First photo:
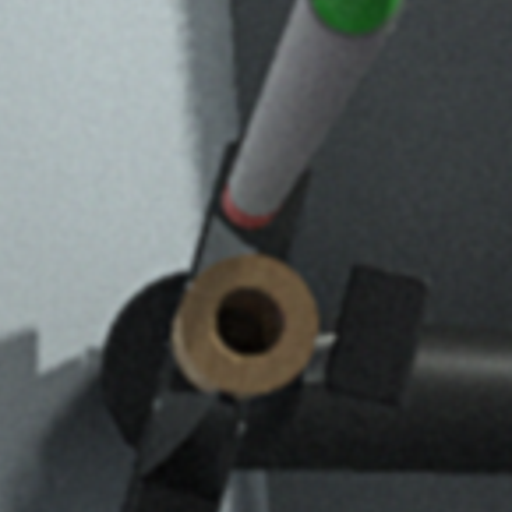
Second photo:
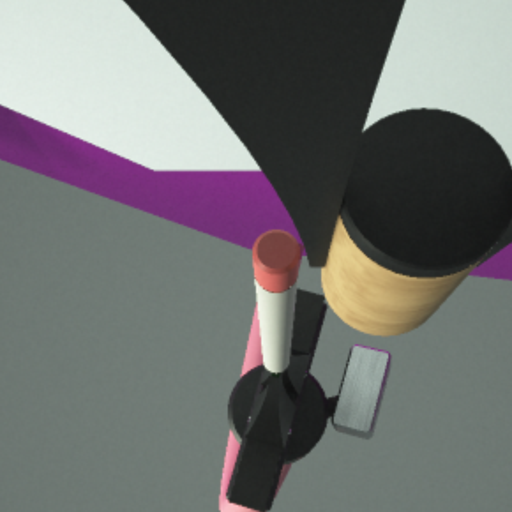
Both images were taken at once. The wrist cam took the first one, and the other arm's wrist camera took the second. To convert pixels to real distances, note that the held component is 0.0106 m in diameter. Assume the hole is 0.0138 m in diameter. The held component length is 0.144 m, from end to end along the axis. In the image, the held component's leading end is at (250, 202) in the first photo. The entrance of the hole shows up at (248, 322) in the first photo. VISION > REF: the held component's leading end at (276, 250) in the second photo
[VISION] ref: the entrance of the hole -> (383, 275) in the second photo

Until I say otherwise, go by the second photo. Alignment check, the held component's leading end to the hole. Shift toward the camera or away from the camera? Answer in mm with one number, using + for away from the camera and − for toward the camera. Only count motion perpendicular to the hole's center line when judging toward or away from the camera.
0
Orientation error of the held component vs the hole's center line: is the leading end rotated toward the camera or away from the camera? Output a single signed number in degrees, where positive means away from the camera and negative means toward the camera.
0
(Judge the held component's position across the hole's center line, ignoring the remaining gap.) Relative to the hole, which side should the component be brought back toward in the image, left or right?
Right
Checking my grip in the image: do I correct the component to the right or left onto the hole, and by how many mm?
Right, 24 mm
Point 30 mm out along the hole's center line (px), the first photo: (264, 307)
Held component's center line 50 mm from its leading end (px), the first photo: (278, 144)
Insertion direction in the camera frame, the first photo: [0.02, 0.19, 0.98]
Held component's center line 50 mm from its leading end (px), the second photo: (276, 312)
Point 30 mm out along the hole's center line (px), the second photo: (364, 313)
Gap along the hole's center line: 0 mm
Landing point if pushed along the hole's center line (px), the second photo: (276, 250)
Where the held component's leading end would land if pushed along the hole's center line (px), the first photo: (250, 202)
